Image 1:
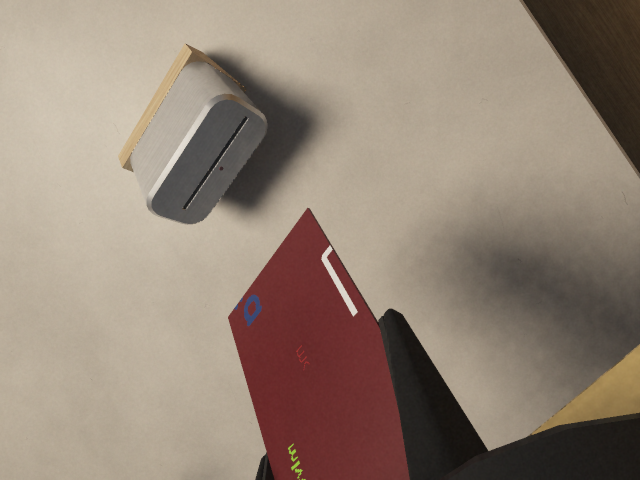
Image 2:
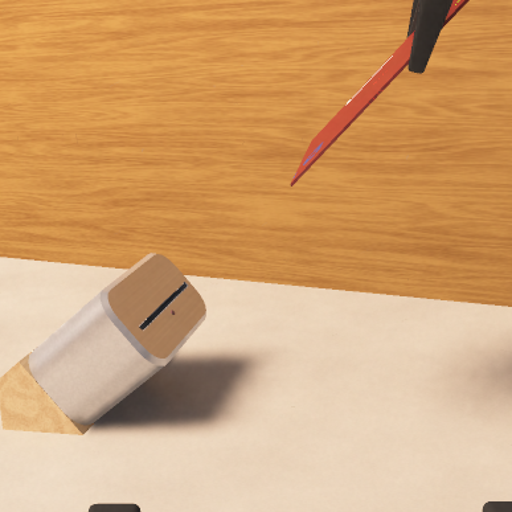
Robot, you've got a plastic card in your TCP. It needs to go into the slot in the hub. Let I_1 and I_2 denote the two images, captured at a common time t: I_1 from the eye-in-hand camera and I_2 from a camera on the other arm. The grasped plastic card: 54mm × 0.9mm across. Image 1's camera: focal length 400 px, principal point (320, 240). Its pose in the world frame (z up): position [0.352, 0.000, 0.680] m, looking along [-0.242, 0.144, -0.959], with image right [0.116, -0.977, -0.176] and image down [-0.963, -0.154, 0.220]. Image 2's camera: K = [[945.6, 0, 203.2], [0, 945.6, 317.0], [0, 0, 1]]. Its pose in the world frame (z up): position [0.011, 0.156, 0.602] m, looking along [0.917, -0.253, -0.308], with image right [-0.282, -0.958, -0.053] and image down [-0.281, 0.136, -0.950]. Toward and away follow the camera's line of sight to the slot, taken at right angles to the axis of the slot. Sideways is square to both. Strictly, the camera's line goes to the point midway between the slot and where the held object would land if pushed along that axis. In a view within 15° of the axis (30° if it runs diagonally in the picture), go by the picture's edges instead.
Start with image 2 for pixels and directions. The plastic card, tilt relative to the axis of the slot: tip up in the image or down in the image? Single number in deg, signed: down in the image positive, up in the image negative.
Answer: +6

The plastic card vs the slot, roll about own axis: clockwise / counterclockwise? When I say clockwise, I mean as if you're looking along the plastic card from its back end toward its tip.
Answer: counterclockwise

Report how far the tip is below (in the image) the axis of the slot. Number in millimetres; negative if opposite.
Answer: -7.2

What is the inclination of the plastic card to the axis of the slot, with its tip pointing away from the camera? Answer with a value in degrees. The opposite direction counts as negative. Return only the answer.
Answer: +4
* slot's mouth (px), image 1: (214, 165)
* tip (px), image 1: (265, 266)
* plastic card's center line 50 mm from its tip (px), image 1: (319, 396)
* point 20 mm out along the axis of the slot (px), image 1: (228, 188)
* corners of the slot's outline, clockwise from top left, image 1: (244, 117), (247, 119), (186, 208), (183, 207)
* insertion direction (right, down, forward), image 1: [-0.48, -0.63, 0.60]
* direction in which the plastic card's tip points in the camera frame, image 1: [-0.38, -0.65, 0.66]
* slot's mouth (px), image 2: (165, 304)
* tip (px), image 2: (302, 161)
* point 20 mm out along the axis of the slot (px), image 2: (204, 272)
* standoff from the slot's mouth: 73.0 mm
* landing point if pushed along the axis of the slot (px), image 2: (152, 289)
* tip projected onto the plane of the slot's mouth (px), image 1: (201, 158)

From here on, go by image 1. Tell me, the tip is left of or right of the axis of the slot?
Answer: left

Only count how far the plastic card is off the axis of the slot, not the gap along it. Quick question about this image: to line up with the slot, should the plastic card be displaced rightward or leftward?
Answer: It should be displaced rightward.
